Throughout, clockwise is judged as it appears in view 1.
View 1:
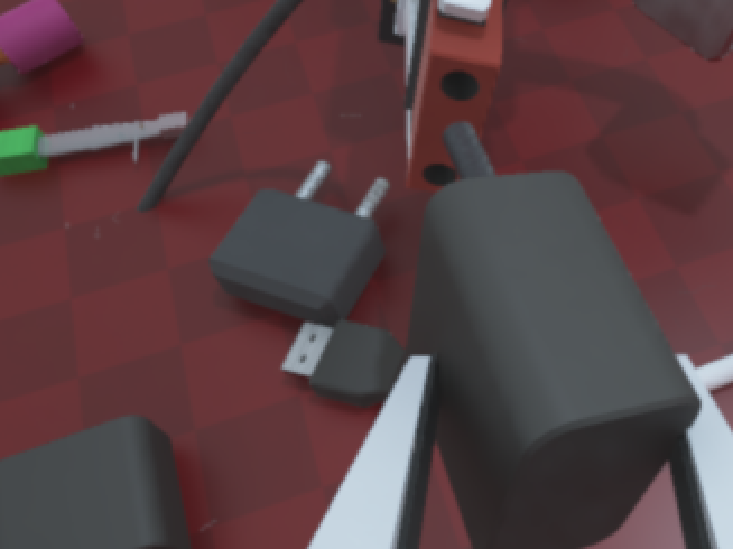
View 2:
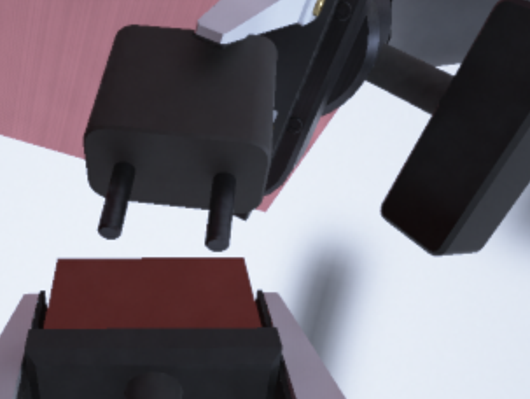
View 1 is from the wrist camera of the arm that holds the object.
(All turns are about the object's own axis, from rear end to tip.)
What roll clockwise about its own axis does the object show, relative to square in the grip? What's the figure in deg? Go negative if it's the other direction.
13.1
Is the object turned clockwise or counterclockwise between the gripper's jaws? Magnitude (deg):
Clockwise, 13.1°
